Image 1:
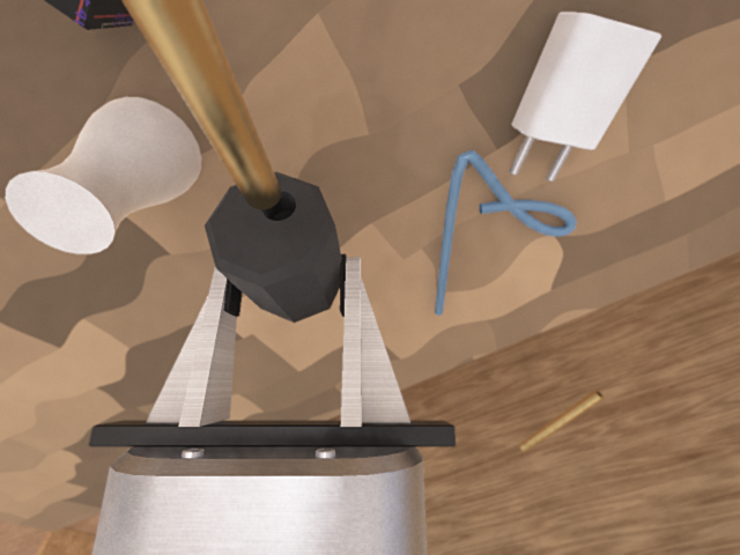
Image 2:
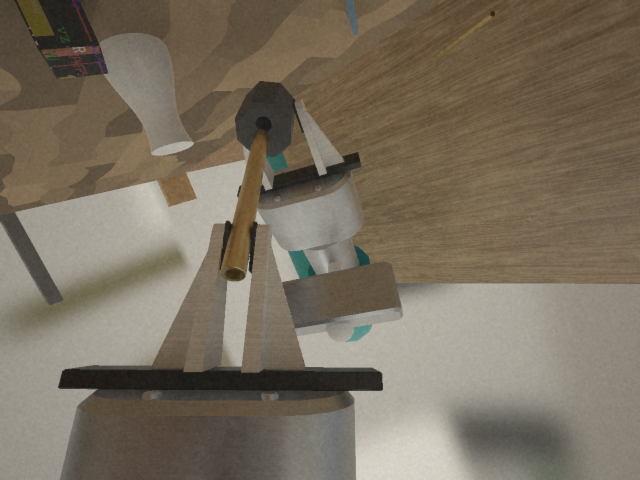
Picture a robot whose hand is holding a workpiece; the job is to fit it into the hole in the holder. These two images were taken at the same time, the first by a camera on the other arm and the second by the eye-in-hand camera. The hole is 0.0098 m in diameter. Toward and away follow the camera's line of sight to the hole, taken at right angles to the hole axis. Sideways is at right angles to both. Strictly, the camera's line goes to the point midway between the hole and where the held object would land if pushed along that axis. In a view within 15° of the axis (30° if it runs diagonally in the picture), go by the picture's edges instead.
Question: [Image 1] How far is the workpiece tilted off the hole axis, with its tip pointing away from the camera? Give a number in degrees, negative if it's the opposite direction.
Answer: 3

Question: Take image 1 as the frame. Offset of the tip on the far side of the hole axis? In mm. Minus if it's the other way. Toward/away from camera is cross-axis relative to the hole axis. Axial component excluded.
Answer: -2.0

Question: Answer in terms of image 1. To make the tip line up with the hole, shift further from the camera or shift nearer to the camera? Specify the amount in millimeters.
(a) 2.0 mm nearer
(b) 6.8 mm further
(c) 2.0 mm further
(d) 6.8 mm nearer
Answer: c

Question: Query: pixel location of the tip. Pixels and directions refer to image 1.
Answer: (263, 193)

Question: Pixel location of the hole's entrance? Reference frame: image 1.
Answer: (278, 205)

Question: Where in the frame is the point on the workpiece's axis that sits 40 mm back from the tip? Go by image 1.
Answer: (183, 38)

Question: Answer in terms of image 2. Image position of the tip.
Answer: (261, 136)

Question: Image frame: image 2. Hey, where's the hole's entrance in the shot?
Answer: (263, 124)

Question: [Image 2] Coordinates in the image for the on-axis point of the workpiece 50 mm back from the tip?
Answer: (251, 186)

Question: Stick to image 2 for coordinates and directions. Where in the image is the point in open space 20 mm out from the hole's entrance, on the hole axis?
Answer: (258, 139)

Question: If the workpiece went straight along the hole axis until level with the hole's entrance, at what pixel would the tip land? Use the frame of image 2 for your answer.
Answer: (263, 129)

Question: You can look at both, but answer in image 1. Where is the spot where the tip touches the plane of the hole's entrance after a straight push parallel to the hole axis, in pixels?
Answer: (273, 214)
